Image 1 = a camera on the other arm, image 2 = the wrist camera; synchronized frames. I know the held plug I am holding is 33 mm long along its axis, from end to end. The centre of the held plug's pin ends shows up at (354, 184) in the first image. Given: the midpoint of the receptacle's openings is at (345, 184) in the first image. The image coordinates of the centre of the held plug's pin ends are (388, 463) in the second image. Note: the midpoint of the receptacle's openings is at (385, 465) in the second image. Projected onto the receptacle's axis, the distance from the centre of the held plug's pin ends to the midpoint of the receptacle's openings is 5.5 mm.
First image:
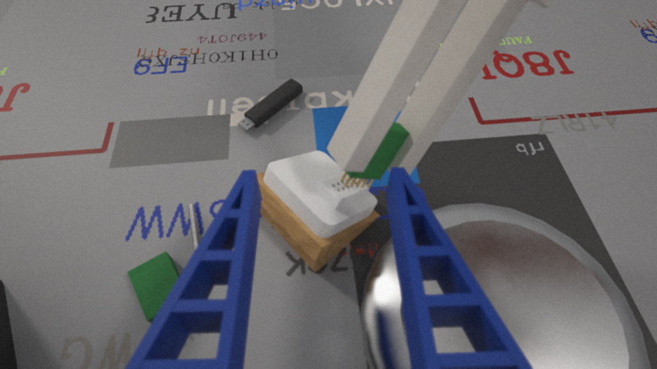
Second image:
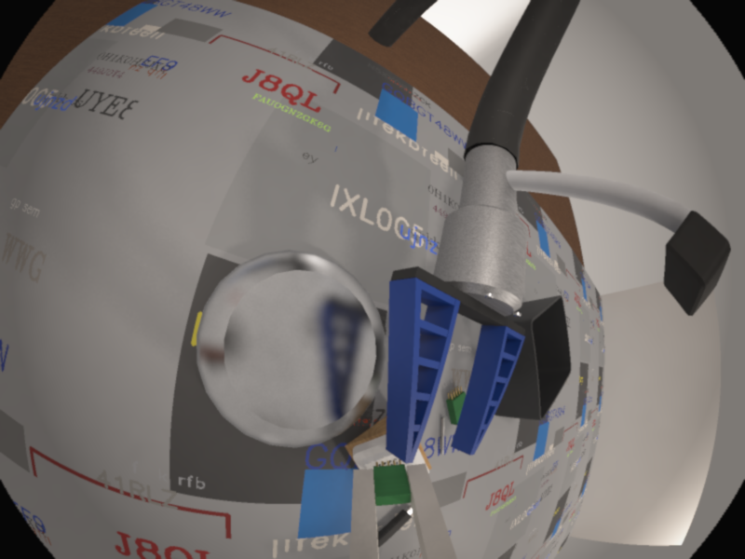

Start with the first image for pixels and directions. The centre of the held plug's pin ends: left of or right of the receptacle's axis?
right
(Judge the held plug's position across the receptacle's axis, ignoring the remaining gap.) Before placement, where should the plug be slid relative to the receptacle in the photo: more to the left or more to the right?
It should be slid more to the left.
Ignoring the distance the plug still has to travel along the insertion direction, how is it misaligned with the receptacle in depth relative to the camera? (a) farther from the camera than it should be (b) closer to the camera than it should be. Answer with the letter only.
b
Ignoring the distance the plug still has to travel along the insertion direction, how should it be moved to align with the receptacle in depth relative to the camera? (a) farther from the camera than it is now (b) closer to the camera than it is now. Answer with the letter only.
a
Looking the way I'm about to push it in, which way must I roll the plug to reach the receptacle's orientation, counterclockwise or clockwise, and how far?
Counterclockwise, 19°.
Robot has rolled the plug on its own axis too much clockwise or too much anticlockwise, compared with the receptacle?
clockwise
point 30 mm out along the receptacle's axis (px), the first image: (372, 133)
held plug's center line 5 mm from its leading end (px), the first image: (359, 175)
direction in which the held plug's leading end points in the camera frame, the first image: [-0.42, 0.76, 0.49]
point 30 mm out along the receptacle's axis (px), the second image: (394, 496)
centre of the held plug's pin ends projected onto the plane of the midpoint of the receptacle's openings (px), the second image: (386, 458)
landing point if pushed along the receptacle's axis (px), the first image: (350, 192)
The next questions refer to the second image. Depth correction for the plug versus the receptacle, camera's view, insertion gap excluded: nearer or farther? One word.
farther
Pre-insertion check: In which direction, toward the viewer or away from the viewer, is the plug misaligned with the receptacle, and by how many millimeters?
Toward the viewer, 5.8 mm
